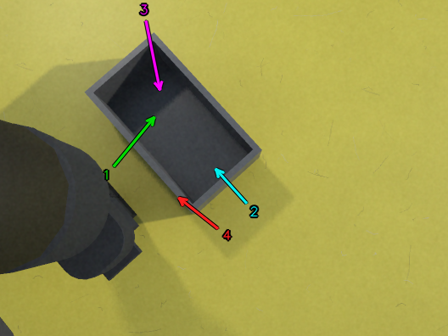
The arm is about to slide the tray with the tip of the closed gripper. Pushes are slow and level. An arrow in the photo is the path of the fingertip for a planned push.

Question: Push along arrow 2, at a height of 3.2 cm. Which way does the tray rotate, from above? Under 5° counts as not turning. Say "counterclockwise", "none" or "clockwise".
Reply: none
